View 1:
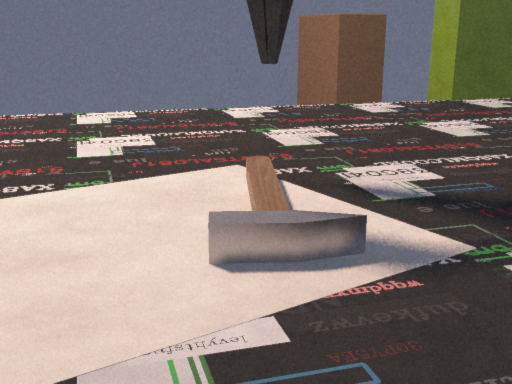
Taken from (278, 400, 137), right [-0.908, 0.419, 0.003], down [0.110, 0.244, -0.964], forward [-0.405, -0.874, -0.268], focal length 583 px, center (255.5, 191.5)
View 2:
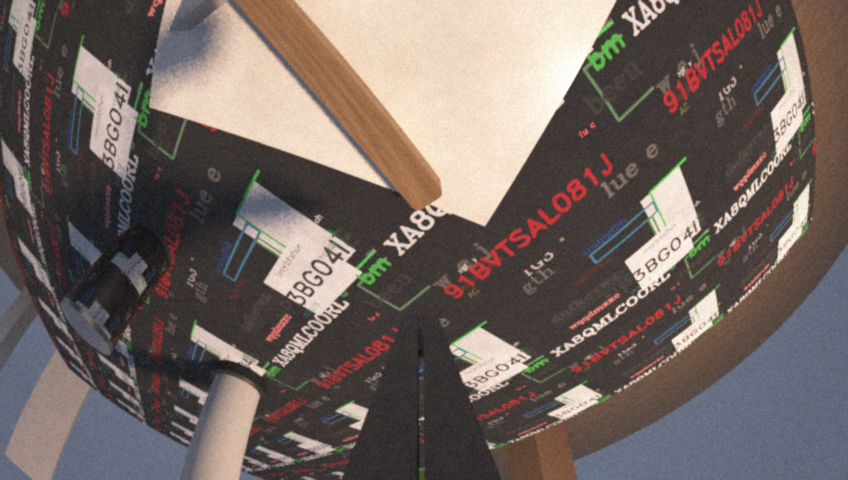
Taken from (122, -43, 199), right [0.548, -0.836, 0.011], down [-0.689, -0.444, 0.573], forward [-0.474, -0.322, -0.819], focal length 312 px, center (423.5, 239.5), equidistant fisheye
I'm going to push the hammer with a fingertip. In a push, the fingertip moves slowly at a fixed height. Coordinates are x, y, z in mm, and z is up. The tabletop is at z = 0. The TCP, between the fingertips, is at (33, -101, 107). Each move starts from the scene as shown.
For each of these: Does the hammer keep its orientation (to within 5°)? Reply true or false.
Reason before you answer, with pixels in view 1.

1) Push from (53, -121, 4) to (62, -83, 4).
Center of mass: (271, 229)
Path: (241, 167) to (248, 177)
Looking along the push, its line passes 17 mm left of the center of mass.
The fingertip meets that side 37° from head-on, so it slides along it, and the force ends up near the center of mass.
Answer: true

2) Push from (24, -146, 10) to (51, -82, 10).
Center of mass: (271, 229)
Path: (256, 155) to (259, 170)
The line of the push goes through the center of mass.
That leaves almost no lever to turn it.
Answer: true

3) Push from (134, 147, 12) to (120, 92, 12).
Center of mass: (271, 229)
Path: (300, 272) to (277, 236)
Looking along the push, its line passes 1 mm right of the center of mass.
That leaves almost no lever to turn it.
Answer: true
